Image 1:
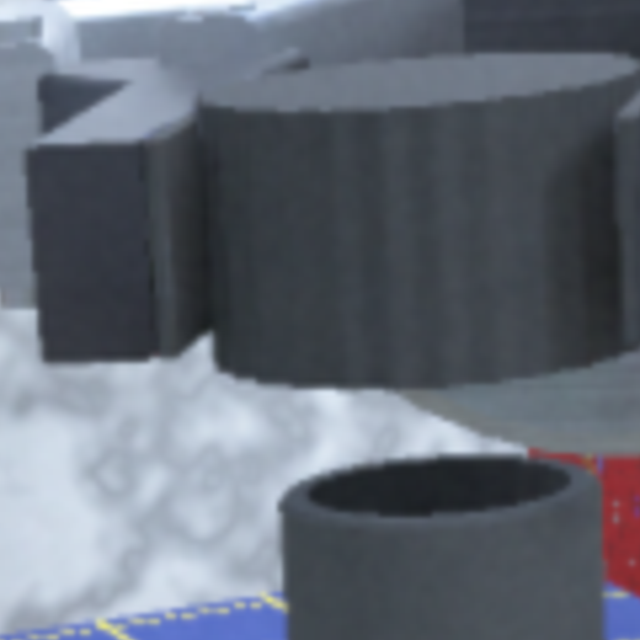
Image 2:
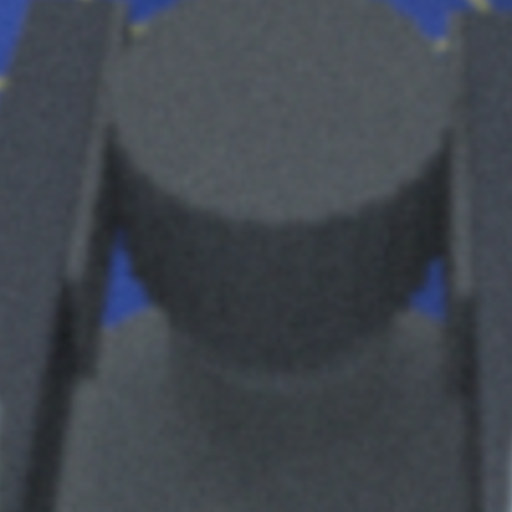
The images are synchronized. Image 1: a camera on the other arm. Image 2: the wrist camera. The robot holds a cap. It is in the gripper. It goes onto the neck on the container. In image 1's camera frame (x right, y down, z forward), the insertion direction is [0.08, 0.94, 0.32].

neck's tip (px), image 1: (438,486)
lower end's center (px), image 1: (430,347)
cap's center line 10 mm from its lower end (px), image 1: (422,177)
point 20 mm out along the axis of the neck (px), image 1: (422,148)
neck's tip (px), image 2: (280,291)
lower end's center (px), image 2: (280,225)
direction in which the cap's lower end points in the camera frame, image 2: [0.01, 0.74, 0.68]
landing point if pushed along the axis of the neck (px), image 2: (280,289)
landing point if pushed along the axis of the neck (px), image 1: (437,486)
